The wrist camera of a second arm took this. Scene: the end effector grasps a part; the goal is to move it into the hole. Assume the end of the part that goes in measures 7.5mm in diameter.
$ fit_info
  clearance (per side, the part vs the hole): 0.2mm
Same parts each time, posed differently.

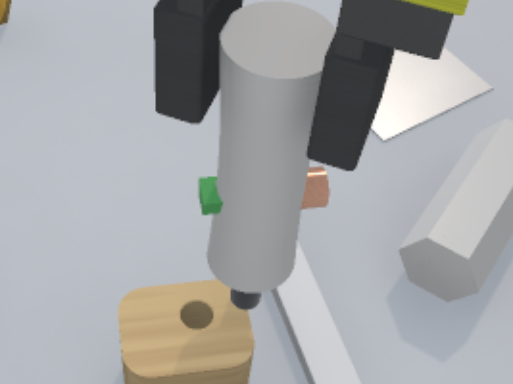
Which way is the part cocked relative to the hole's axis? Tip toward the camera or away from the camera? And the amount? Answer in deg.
0°
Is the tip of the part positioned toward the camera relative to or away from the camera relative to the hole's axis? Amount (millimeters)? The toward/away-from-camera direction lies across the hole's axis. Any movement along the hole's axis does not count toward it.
5.4 mm away
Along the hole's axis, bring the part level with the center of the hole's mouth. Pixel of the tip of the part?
x=245, y=300

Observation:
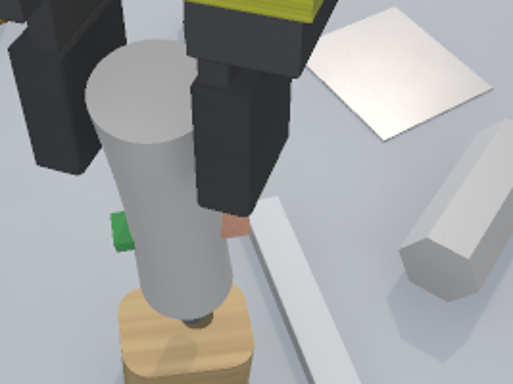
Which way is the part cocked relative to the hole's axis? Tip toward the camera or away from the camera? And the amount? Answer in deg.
8° away
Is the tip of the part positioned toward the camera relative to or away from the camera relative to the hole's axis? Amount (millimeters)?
2.8 mm toward
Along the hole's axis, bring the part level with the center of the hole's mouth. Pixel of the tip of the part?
x=191, y=324

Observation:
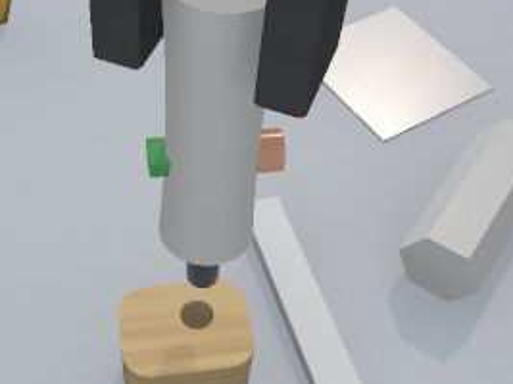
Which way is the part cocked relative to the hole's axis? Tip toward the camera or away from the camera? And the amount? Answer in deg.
2° toward
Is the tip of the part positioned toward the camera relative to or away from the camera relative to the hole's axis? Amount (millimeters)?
2.1 mm away
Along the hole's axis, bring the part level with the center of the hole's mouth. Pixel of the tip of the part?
x=200, y=307

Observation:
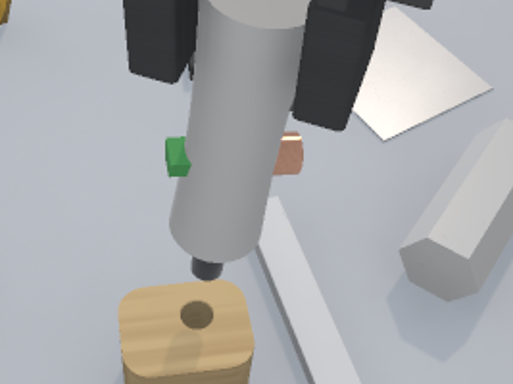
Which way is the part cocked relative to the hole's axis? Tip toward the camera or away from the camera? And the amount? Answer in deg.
1° away
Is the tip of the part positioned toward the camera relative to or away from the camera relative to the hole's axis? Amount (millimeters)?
4.8 mm away
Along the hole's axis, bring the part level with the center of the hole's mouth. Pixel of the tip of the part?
x=204, y=298

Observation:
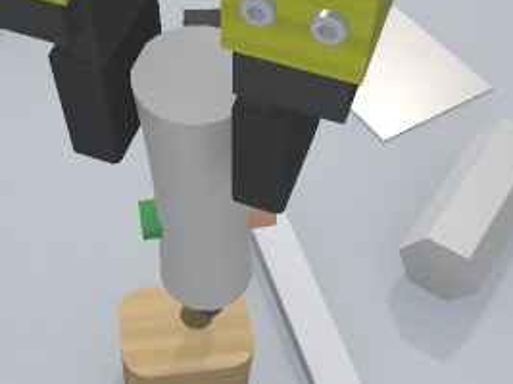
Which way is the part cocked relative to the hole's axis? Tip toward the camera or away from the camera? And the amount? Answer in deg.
6° away
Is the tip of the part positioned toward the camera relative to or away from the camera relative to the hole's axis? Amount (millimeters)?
0.5 mm toward
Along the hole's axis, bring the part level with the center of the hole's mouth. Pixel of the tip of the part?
x=207, y=316

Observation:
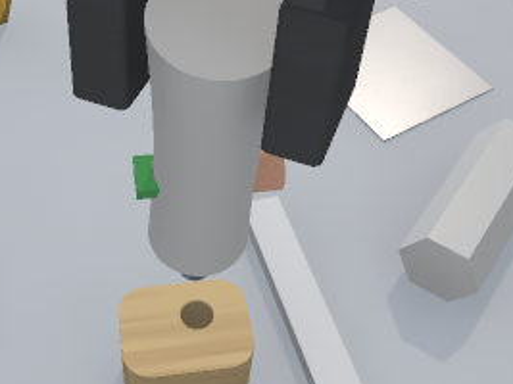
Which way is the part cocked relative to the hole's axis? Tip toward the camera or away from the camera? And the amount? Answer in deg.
11° away
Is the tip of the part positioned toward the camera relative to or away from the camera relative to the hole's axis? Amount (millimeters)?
1.5 mm toward
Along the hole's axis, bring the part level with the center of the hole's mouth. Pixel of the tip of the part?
x=192, y=319

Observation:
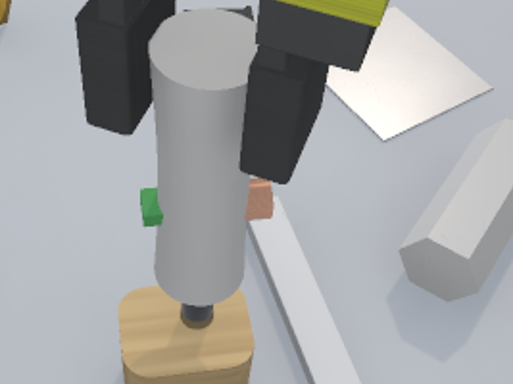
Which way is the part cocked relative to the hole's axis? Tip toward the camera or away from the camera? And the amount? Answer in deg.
0°
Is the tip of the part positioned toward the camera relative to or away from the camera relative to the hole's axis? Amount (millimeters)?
0.0 mm
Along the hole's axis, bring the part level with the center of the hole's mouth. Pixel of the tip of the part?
x=197, y=314

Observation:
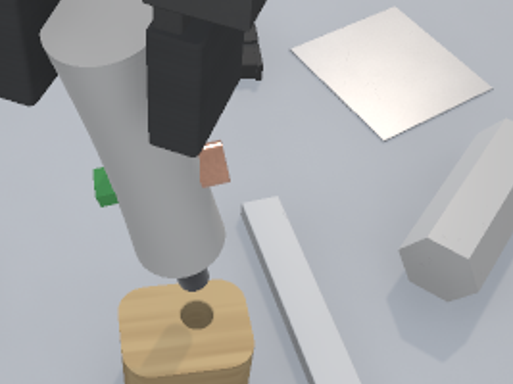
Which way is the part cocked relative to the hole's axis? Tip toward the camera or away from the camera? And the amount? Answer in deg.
4° away
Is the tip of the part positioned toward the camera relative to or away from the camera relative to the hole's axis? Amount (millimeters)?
3.6 mm away
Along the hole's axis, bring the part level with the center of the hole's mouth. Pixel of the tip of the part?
x=193, y=301
